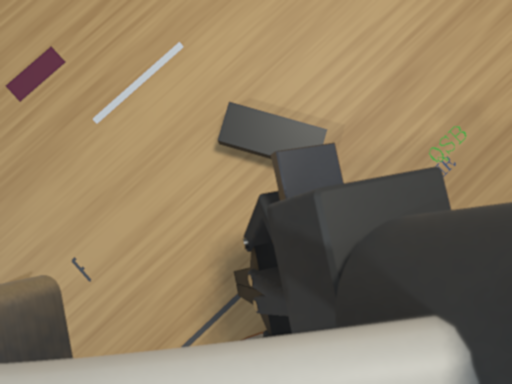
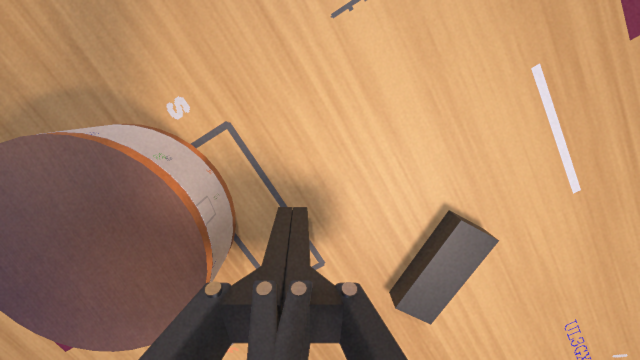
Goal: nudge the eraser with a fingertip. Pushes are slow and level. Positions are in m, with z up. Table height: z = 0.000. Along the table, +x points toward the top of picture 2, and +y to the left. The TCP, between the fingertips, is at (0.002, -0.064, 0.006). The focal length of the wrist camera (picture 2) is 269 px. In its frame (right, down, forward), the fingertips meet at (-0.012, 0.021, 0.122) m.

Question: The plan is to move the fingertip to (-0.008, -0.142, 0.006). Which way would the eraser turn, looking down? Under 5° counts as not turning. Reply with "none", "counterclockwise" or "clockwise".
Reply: clockwise
